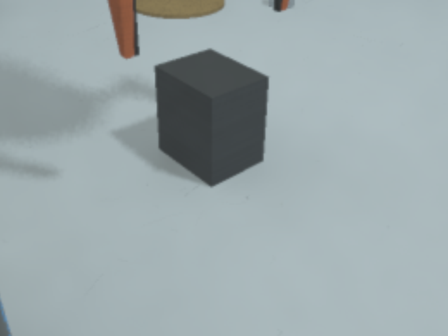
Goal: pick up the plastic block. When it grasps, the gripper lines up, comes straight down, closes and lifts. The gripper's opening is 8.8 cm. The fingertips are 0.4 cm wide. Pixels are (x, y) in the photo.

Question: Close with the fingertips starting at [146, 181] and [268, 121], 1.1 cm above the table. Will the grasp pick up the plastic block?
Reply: Yes.
